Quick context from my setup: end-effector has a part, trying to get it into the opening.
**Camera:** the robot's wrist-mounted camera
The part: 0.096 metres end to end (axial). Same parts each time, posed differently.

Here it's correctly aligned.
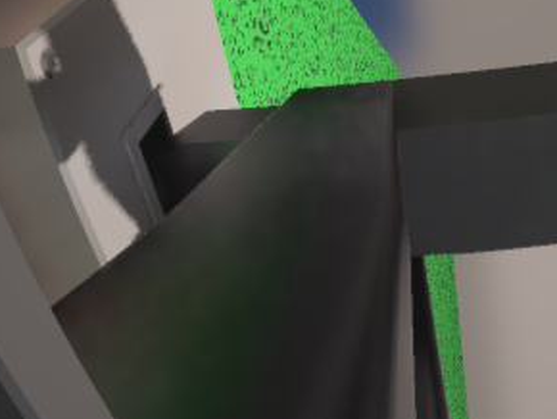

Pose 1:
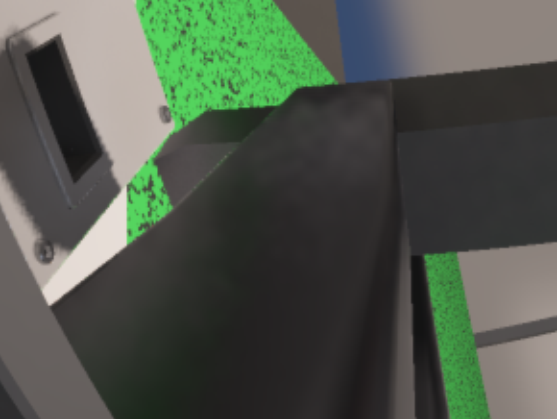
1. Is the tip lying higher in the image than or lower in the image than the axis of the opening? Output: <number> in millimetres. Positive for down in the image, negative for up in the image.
17
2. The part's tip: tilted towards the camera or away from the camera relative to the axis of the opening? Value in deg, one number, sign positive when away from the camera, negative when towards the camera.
1
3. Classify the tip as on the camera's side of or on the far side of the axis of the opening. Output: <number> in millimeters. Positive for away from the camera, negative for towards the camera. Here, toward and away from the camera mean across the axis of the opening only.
10
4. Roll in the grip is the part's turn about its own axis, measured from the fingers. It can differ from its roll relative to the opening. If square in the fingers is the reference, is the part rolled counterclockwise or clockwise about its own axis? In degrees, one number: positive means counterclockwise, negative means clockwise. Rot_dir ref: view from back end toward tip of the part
2
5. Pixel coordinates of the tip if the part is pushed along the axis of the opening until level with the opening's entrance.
(111, 190)

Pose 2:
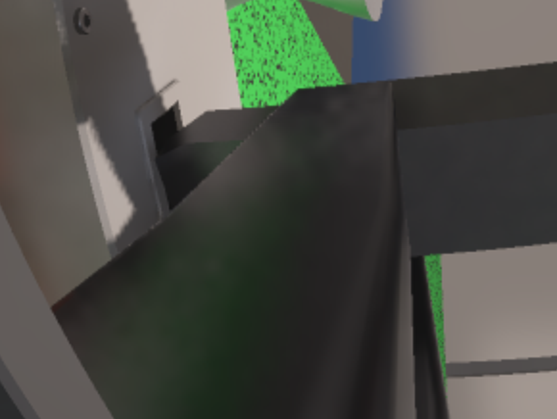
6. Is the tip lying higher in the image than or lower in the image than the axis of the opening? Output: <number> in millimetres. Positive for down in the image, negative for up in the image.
2
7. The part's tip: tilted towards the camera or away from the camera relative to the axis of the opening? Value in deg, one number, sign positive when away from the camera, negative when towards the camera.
1
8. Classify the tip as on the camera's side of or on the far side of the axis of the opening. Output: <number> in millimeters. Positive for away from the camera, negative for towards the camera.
-5
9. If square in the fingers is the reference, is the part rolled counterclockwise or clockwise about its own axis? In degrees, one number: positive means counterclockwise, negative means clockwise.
0
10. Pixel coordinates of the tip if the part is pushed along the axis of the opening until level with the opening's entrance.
(167, 181)

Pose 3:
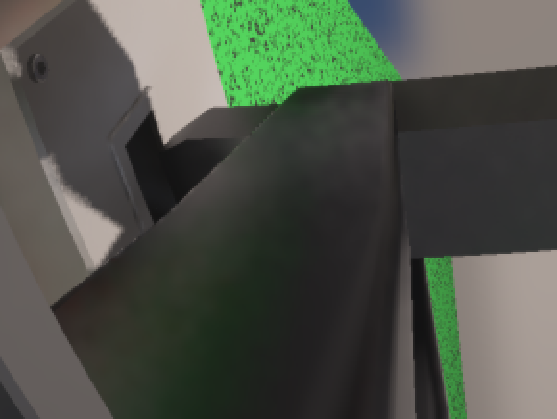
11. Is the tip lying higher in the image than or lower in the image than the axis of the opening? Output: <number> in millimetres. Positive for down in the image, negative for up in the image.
-1
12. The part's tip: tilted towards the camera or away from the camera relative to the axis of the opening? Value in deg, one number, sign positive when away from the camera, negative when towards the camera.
4
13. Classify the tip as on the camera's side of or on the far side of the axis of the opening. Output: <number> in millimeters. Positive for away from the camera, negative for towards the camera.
3
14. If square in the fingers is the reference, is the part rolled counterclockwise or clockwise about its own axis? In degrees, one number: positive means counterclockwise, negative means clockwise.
0
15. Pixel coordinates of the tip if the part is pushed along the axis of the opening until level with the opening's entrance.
(164, 176)

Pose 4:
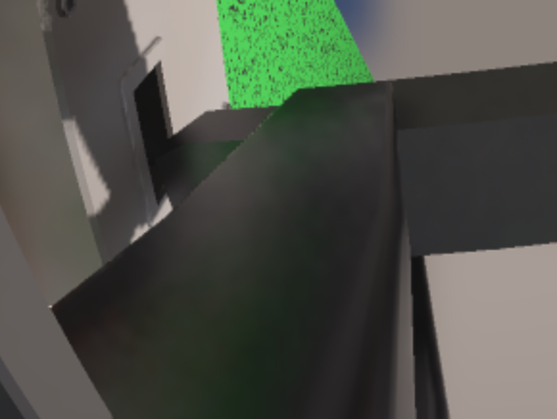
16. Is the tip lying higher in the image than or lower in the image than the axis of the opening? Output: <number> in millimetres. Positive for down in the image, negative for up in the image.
9
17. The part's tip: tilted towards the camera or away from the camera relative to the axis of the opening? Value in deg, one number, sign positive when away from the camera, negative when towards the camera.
4
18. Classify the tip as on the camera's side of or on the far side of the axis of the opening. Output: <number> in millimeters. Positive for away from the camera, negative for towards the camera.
-1
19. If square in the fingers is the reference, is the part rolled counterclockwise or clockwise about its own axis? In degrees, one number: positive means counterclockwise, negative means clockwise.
0
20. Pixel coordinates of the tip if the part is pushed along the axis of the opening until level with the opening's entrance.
(154, 179)
